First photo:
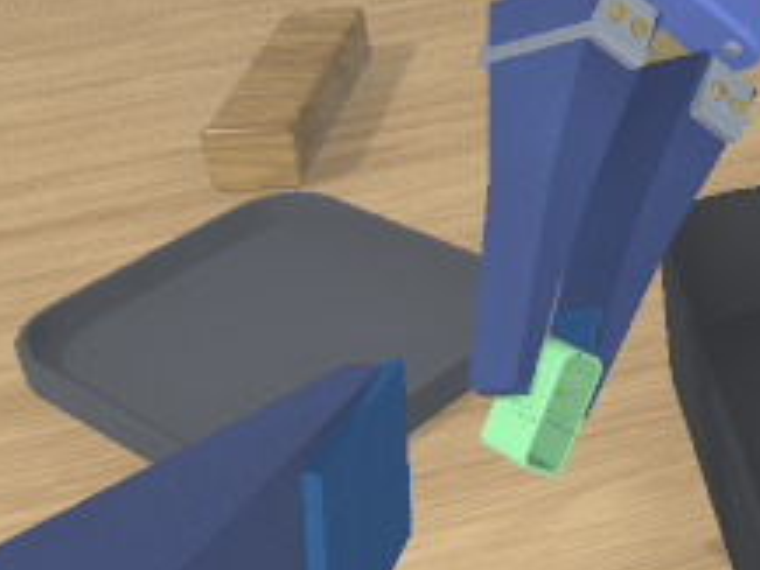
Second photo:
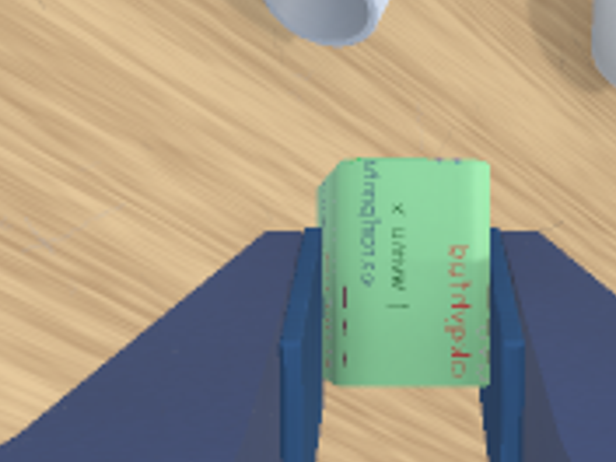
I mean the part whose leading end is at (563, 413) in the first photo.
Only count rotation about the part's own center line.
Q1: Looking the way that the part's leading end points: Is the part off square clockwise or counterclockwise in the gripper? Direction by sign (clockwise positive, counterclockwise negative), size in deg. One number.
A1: 7
